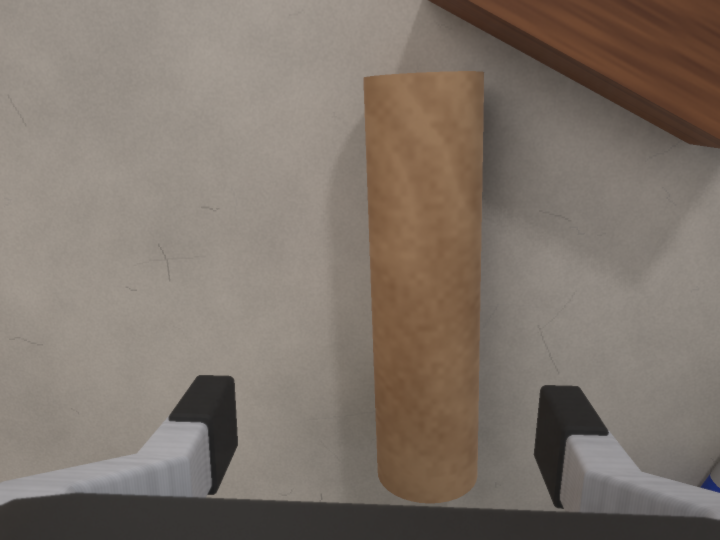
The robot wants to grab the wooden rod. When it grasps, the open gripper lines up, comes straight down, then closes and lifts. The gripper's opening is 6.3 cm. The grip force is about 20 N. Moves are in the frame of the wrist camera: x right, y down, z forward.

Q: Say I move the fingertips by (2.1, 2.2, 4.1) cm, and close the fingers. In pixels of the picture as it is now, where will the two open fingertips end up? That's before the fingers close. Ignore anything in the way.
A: (340, 453) and (565, 461)

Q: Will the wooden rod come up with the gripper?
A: Yes
